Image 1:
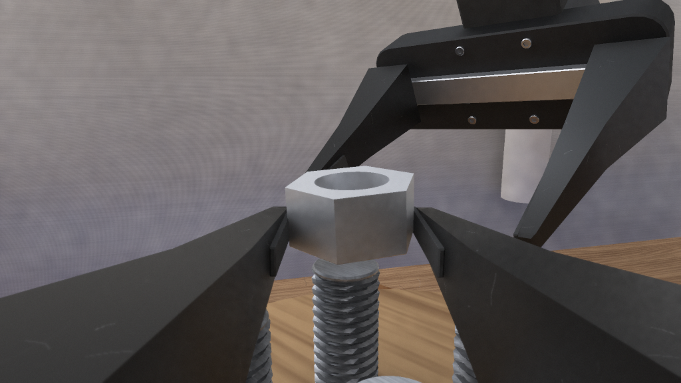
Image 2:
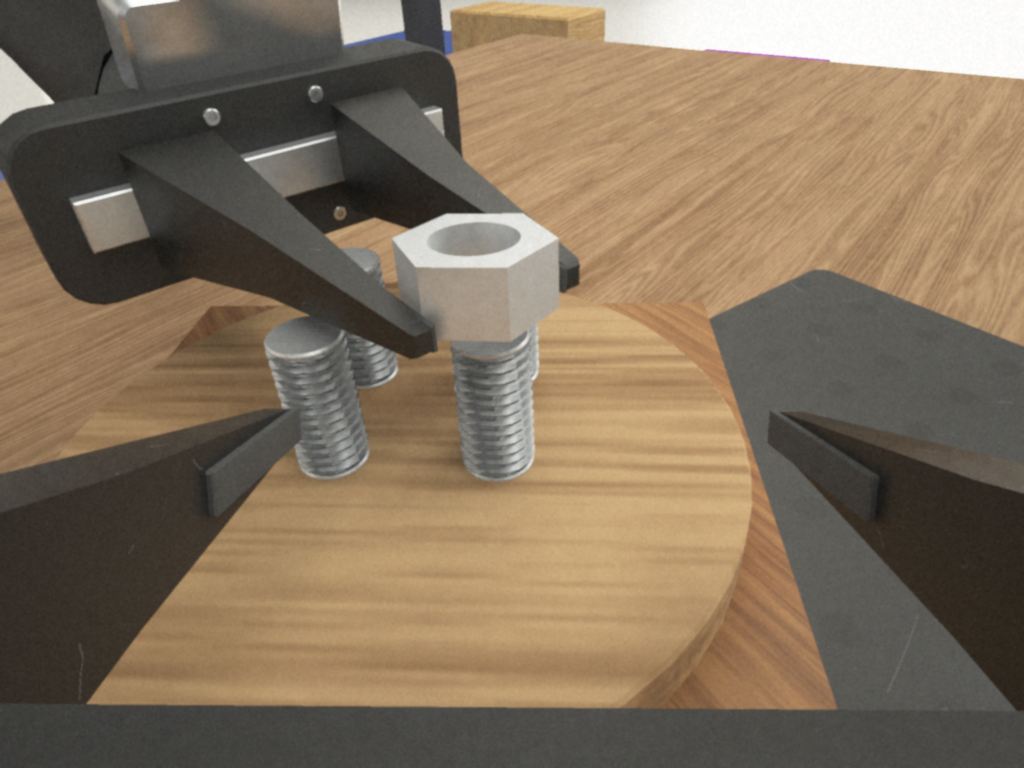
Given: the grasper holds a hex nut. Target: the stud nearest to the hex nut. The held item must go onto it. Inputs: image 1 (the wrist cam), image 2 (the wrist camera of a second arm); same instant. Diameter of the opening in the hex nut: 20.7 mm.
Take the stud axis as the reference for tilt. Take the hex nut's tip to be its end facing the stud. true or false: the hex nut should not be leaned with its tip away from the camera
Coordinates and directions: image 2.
false

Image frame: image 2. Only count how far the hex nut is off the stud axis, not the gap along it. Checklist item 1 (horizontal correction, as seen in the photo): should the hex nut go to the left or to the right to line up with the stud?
Right

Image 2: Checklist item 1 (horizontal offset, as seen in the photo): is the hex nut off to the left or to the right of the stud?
Left

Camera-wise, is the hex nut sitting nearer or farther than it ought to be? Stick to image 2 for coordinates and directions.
nearer

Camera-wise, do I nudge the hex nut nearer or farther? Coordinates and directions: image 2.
farther
